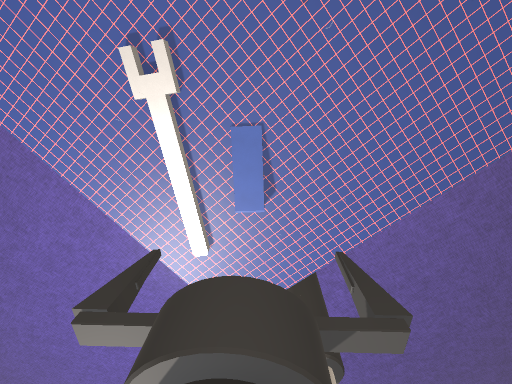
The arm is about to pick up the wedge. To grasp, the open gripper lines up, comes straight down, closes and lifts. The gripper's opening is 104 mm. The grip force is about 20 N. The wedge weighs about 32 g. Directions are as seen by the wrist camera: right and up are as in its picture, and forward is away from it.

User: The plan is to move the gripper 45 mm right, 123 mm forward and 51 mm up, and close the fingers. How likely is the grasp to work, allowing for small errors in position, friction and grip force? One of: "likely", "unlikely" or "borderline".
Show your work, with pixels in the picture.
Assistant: Open fingertips: (244, 178) and (338, 179)
Their height above the table: 6 mm
Way in: a finger hits the wedge at (244, 183).
Answer: unlikely
